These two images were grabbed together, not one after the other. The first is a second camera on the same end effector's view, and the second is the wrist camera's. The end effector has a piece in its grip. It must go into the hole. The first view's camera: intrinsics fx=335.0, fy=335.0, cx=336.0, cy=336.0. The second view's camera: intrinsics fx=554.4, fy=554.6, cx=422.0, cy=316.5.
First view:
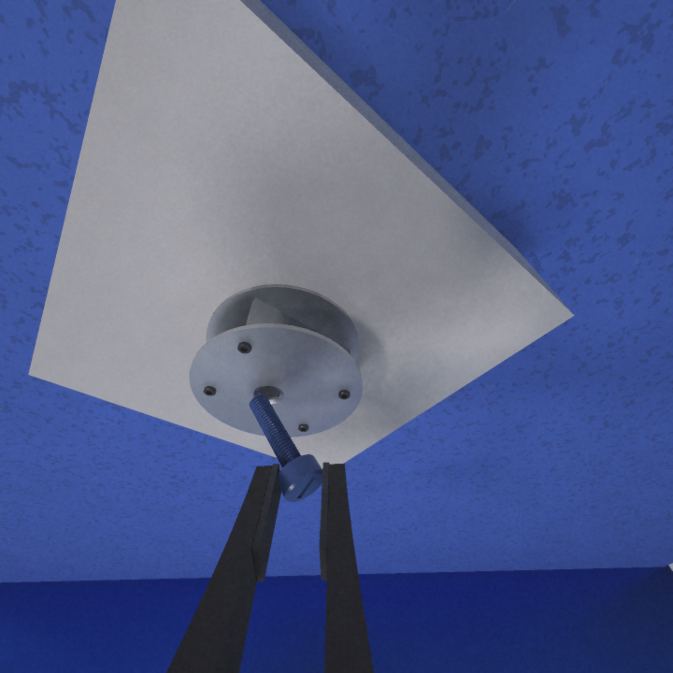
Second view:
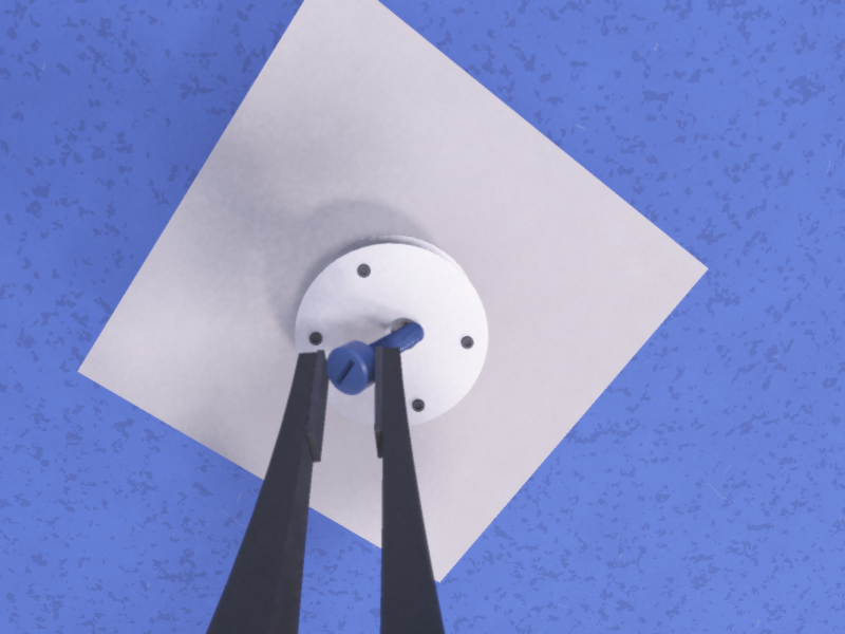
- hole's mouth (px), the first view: [268, 394]
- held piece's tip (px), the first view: [257, 400]
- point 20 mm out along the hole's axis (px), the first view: [261, 437]
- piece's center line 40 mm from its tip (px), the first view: [302, 481]
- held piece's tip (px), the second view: [415, 332]
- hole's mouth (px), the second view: [403, 334]
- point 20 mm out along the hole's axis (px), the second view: [403, 352]
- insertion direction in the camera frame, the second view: [-0.04, -0.27, 0.96]
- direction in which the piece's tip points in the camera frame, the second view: [0.48, -0.26, 0.84]
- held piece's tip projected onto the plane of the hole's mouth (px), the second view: [415, 330]
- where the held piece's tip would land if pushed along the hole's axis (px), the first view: [258, 397]
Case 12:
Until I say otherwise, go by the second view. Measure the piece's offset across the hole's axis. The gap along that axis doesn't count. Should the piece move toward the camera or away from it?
away
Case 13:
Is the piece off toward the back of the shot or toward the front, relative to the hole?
Toward the front
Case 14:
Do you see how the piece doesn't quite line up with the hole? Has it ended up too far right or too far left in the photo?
It's ended up too far right.
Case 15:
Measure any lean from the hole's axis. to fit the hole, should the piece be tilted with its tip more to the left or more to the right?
left
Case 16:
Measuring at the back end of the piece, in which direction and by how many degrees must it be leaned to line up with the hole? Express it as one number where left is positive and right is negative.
-31°
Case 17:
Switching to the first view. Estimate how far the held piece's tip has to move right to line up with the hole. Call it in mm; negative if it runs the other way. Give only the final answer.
+4
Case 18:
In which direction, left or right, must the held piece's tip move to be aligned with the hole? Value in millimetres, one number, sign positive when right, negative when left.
+4
